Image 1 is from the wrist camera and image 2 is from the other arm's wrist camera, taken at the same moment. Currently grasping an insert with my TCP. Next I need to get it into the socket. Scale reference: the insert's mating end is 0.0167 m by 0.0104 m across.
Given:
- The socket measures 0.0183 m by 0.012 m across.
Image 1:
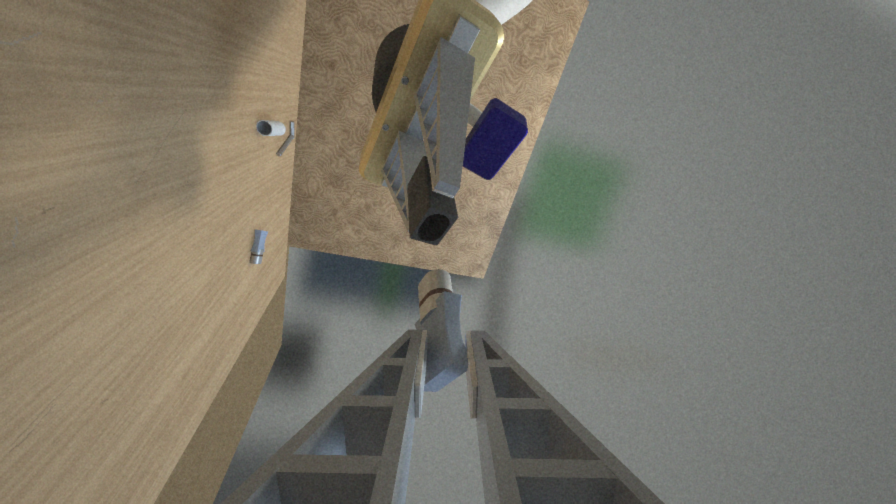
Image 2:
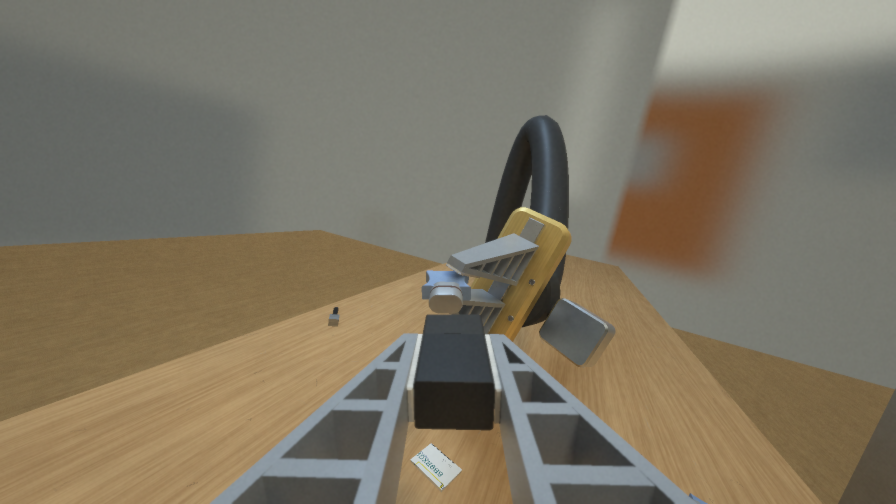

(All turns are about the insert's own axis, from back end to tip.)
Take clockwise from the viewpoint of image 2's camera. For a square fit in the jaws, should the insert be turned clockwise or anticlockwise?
Clockwise
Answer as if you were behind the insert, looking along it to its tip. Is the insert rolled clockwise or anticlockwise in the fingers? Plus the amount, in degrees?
Clockwise, 27.7°
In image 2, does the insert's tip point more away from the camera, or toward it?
Toward
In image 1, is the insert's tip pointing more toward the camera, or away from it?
Away
